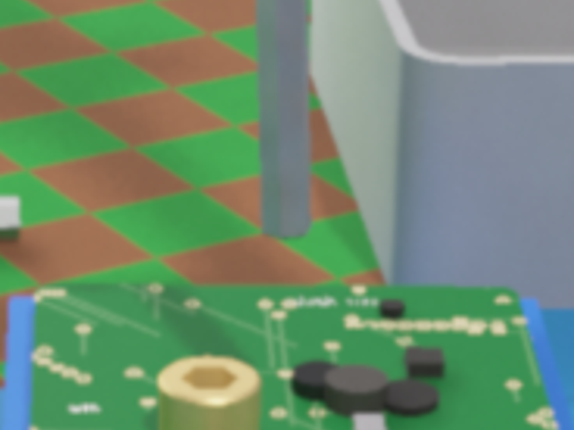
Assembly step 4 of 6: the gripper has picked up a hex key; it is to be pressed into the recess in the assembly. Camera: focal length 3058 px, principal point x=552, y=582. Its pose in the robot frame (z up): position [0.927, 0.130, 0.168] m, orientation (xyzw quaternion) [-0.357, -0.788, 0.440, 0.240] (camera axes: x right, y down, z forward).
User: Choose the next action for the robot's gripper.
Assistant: Tilt the hex key's upper end 2° to the right and 5° toward the viewer, pivoting on its tip. Roll it 15° clockwise, as seen from its upper end. Shift the hex key 9 mm to the left and 5 mm toward the viewer. Then slide it straight in.
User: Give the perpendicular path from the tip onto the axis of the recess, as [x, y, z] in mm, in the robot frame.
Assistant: [9.4, -3.1, 0.0]
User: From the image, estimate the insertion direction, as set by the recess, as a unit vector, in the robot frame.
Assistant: [0.00, 0.00, -1.00]
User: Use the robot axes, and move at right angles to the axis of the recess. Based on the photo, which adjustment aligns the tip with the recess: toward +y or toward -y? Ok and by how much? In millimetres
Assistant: -y, 3 mm
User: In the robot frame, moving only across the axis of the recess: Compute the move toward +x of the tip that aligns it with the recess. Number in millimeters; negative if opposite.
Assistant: 9
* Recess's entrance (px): x=209, y=378
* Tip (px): x=286, y=232
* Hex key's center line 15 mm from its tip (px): x=283, y=108
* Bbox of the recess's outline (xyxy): [181, 366, 237, 389]
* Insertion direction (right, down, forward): [-0.07, 0.86, 0.50]
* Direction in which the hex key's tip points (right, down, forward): [-0.02, 0.91, 0.42]
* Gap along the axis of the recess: 17 mm
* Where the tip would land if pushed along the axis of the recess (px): x=283, y=362
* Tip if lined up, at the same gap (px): x=211, y=246
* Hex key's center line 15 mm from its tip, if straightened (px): x=289, y=112
